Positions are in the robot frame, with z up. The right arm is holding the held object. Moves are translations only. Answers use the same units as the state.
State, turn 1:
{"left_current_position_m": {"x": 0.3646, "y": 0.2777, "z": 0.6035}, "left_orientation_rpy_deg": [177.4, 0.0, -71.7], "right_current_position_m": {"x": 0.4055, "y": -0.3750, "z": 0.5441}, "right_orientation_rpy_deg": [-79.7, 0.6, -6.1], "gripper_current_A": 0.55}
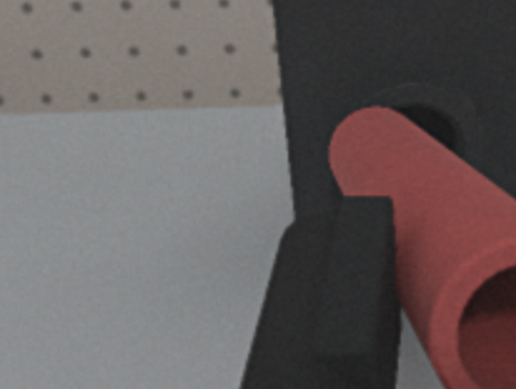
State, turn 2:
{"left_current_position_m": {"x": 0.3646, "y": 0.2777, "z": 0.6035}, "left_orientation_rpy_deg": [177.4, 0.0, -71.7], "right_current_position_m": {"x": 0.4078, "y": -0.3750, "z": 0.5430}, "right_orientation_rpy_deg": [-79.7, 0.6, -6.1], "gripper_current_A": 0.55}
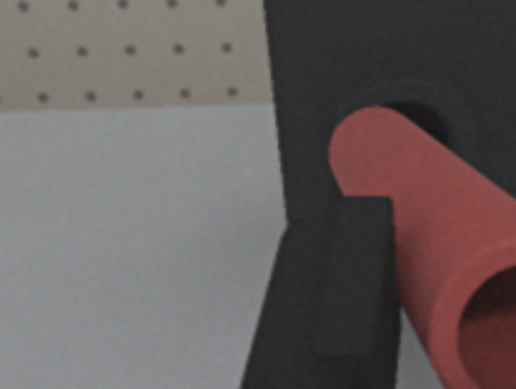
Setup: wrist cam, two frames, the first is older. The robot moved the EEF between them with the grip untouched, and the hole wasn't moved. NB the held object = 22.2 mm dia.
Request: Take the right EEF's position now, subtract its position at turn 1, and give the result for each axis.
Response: {"x": 0.0023, "y": 0.0000, "z": -0.0011}
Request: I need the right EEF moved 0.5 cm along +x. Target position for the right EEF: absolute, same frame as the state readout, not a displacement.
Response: {"x": 0.4128, "y": -0.3750, "z": 0.5430}
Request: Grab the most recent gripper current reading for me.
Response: 0.55 A
